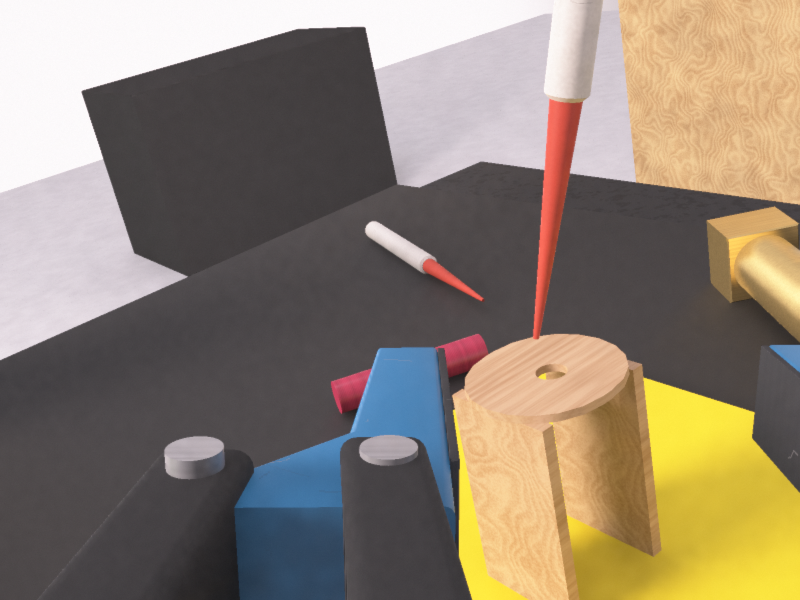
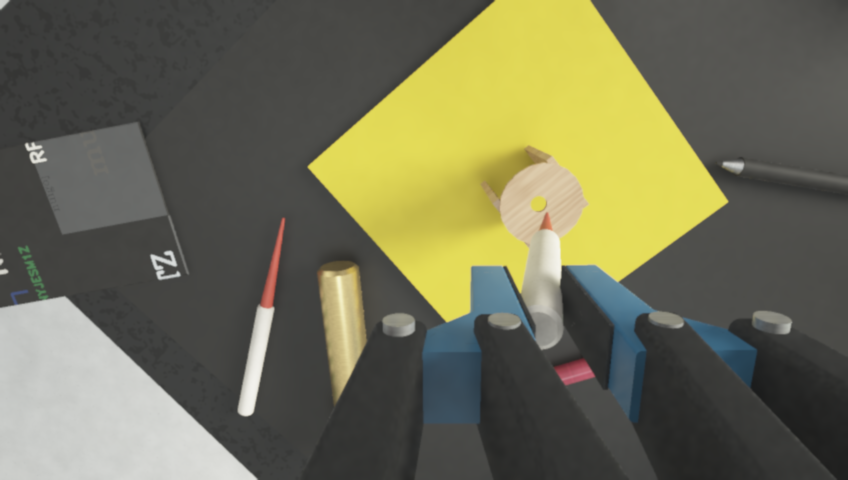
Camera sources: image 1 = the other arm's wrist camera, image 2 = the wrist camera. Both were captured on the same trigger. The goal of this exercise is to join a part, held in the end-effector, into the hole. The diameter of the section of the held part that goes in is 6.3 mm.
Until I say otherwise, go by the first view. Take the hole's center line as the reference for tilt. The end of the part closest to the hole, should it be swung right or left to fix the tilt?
It should be swung right.
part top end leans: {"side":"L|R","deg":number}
{"side":"R","deg":14}
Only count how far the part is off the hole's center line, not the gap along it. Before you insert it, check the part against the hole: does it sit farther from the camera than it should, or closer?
Farther
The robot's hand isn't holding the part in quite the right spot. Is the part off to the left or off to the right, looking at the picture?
It's off to the left.
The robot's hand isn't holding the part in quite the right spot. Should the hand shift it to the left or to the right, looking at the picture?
It should shift it to the right.
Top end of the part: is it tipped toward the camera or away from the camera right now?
toward
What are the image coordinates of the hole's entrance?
(551, 371)
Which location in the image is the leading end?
(536, 338)
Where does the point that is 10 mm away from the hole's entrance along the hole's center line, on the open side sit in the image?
(545, 329)
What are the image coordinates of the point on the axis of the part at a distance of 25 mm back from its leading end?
(550, 227)
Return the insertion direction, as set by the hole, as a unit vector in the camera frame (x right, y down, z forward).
[0.19, 0.90, 0.39]
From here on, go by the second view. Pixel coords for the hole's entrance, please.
(538, 204)
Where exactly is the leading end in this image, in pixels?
(547, 213)
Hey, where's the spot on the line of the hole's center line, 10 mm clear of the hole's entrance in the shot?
(544, 209)
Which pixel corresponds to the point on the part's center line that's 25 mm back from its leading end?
(546, 225)
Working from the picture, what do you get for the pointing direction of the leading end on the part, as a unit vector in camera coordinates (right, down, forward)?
[0.24, -0.22, 0.94]
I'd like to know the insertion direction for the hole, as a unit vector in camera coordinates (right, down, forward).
[0.00, -0.27, 0.96]
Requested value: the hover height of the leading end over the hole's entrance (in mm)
7
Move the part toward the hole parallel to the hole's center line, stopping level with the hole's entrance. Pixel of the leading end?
(543, 209)
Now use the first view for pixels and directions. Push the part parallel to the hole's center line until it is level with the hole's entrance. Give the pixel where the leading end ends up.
(540, 367)
